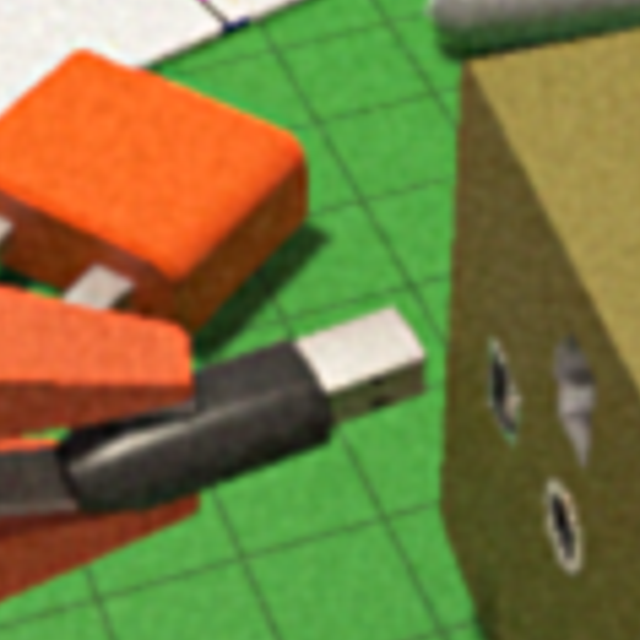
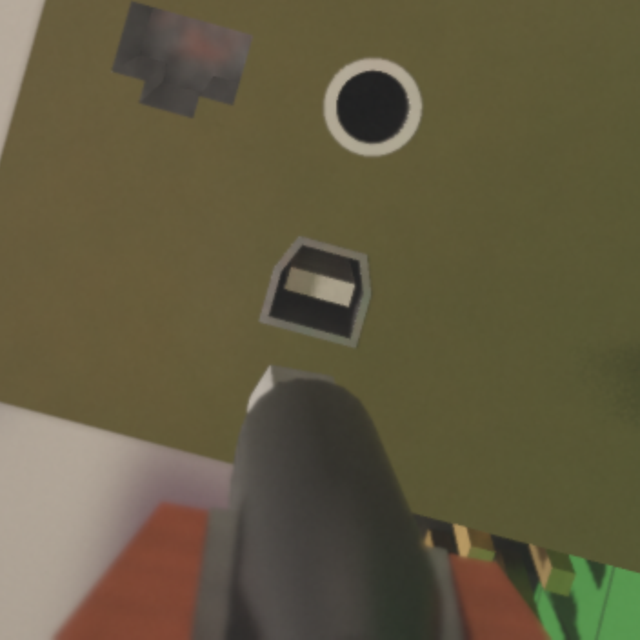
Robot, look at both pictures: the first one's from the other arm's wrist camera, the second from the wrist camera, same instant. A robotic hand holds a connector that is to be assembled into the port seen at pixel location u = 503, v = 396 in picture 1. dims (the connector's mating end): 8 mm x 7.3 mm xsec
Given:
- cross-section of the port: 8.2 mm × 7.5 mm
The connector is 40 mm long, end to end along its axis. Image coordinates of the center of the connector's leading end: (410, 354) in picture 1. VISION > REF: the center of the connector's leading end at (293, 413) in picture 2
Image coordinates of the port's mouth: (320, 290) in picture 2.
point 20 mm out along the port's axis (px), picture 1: (319, 434)
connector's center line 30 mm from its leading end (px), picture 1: (153, 446)
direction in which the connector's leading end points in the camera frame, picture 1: [0.92, -0.32, 0.22]
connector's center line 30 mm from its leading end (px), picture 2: (326, 610)
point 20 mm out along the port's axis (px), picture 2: (329, 395)
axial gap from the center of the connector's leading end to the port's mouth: 8 mm
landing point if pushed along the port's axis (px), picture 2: (293, 371)
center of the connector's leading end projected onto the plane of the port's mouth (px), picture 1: (478, 340)
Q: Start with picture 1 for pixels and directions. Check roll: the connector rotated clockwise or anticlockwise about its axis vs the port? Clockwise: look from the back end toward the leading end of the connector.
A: anticlockwise
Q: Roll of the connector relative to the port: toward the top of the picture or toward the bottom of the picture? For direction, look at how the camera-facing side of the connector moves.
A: up
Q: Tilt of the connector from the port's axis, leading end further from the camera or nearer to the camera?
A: further
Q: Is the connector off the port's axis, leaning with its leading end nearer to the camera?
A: no
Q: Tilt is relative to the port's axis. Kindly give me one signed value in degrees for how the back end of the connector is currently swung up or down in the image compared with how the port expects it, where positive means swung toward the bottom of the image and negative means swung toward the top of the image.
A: +8°
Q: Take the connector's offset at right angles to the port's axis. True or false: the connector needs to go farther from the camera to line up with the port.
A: False
